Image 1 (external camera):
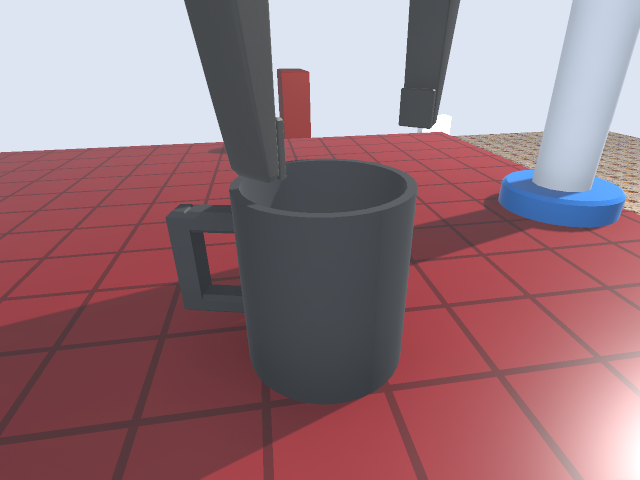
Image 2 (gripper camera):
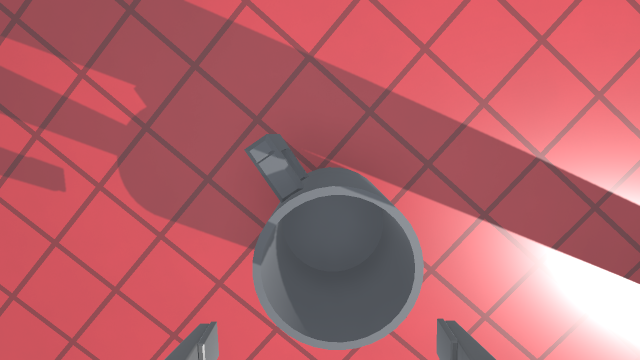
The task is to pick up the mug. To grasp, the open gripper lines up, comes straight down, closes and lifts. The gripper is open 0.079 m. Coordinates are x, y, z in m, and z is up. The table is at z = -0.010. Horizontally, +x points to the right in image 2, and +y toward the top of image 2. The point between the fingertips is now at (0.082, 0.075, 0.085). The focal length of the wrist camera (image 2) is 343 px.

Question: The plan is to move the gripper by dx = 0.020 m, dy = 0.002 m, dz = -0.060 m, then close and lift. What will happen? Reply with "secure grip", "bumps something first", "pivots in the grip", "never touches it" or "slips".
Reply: bumps something first

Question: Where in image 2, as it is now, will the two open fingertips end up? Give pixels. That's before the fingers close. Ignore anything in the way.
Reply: (289, 269) and (438, 267)
